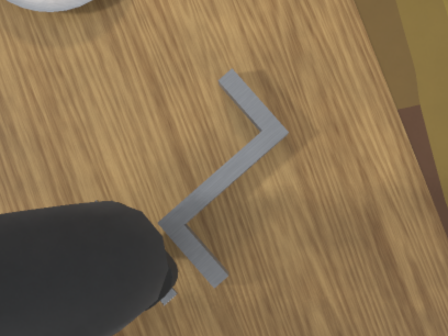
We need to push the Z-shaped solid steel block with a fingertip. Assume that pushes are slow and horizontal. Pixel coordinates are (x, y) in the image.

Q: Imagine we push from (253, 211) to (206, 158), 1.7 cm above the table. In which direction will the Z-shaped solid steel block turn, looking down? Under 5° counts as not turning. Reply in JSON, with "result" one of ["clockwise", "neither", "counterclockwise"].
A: {"result": "neither"}
